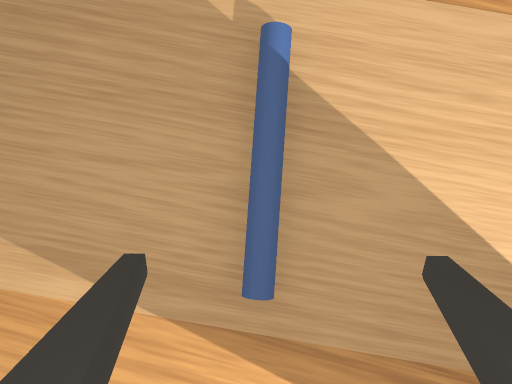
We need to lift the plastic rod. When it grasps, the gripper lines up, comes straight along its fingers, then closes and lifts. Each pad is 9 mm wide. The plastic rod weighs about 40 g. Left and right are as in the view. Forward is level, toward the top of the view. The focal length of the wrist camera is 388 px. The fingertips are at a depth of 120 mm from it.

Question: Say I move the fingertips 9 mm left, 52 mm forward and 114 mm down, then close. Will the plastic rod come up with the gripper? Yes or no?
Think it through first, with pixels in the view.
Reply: Open fingertips: (184, 153) and (325, 155)
Their height above the table: 3 mm
Way in: clear.
The fingers overlap it by 21 mm from their tips.
Width at the pads: 18 mm
Once gripped, the pads press on it head-on.
Weight: about 40 g
Center of mass: (267, 160)
The pads can hold that.
Answer: Yes
